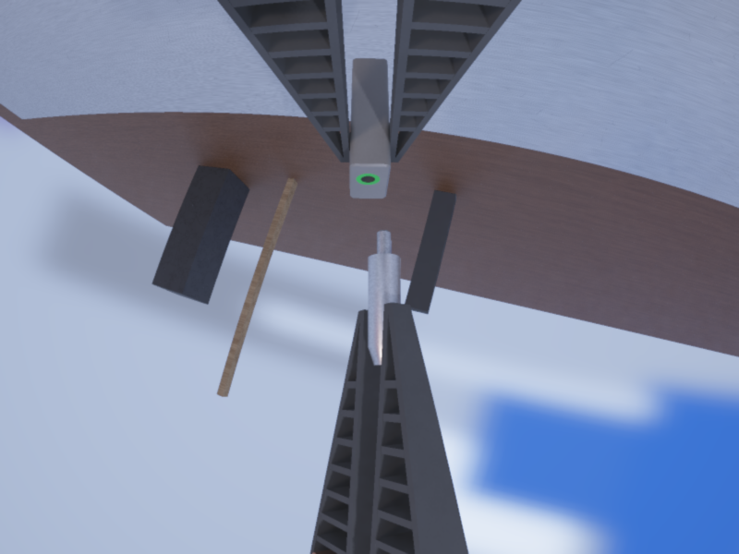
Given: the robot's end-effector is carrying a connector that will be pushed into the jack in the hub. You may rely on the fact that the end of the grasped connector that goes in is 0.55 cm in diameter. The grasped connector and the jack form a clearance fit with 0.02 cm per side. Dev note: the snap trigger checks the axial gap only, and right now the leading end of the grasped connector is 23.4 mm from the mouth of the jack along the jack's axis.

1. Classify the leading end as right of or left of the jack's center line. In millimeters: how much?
6.2 mm right
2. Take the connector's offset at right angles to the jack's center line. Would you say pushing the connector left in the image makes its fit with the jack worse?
No
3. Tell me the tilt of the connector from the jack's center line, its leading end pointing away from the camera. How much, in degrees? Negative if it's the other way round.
0
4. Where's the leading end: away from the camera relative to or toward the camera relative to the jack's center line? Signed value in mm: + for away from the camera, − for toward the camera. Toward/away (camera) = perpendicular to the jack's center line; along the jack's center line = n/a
-0.4
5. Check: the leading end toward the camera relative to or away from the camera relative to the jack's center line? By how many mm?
0.4 mm toward
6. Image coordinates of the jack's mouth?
[368, 179]
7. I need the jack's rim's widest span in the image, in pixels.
14
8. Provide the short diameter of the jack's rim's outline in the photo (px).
7
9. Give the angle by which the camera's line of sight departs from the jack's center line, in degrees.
62
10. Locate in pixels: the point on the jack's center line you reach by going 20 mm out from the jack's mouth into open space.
[367, 223]
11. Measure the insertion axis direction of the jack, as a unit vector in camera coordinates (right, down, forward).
[0.00, -0.97, 0.26]
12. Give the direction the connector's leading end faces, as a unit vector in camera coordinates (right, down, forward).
[0.00, -0.97, 0.26]
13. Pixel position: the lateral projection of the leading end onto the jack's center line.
[367, 231]
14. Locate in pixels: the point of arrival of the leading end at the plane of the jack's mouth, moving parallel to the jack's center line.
[383, 178]
